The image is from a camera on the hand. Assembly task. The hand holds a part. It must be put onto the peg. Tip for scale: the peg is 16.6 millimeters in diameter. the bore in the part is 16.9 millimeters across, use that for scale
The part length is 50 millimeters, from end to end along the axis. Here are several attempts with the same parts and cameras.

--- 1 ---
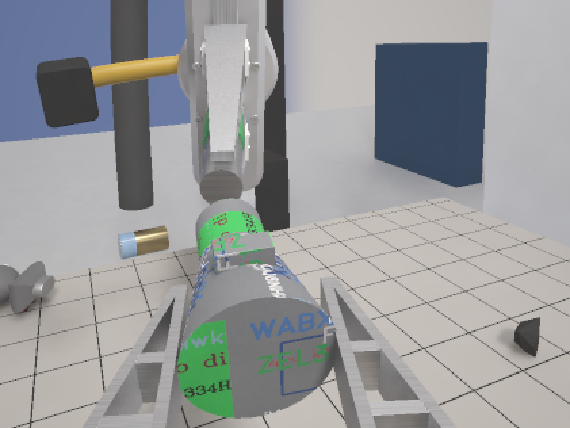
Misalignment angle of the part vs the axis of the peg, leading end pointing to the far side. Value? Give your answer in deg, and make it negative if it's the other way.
-0.5
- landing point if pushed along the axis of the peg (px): [228, 183]

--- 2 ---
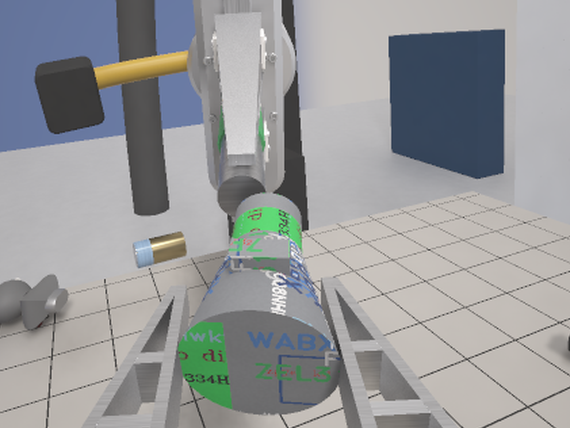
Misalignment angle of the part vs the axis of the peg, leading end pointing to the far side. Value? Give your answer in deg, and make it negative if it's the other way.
-5.5
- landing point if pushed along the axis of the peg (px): [267, 209]

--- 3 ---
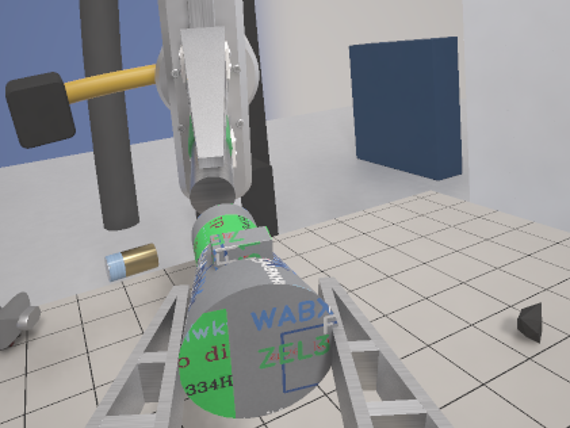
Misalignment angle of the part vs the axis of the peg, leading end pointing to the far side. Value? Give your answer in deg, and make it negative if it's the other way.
2.3
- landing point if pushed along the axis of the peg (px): [221, 204]

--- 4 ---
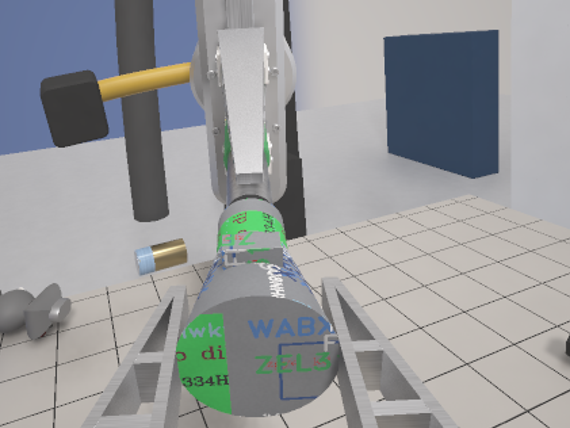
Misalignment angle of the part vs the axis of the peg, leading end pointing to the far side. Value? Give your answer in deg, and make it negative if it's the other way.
0.0
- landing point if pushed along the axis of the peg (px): [250, 215]

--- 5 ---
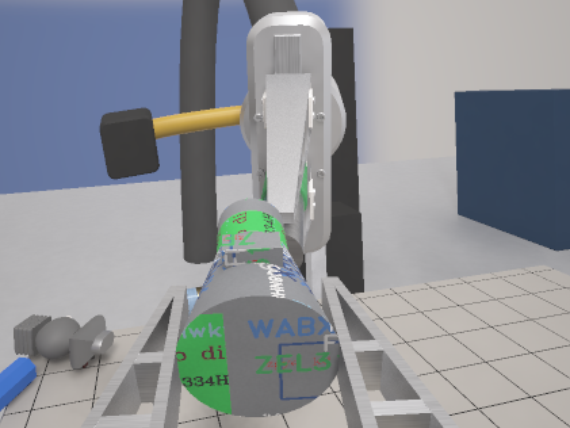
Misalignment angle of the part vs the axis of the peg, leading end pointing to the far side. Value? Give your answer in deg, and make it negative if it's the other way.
-5.0
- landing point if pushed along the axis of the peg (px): [252, 219]

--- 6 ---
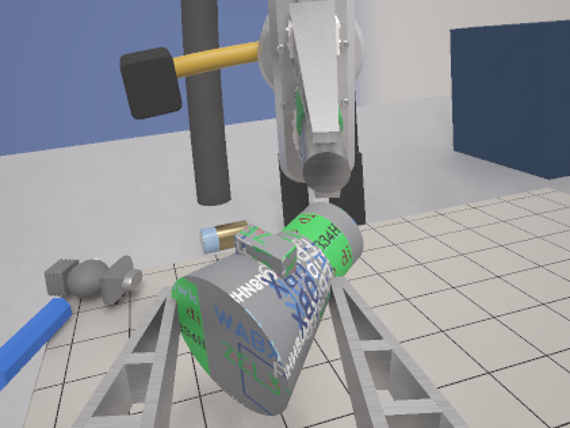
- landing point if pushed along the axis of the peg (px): [327, 195]

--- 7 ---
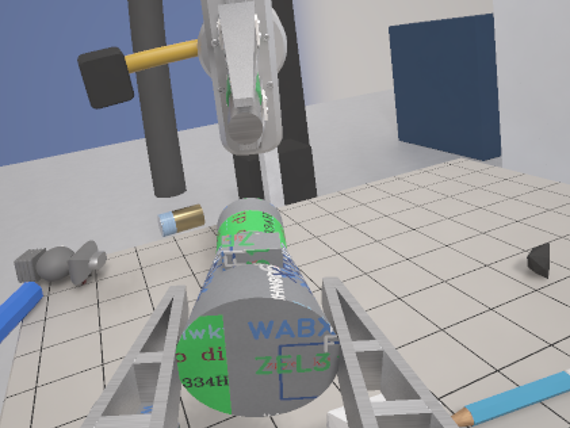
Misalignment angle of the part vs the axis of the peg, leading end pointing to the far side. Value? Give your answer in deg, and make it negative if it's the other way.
-0.7
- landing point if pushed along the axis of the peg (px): [245, 135]

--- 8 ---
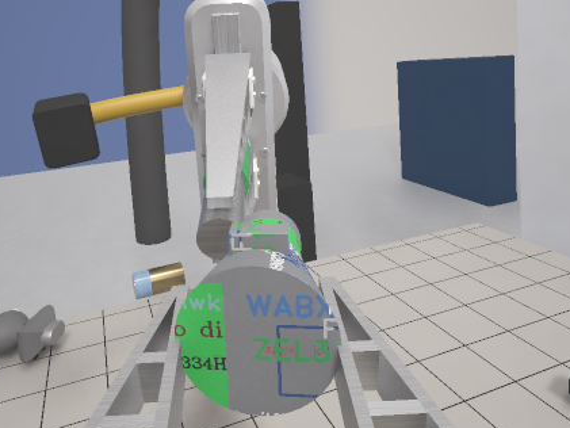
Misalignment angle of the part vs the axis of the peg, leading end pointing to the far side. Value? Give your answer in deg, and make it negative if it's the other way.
8.0
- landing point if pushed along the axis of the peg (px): [268, 234]
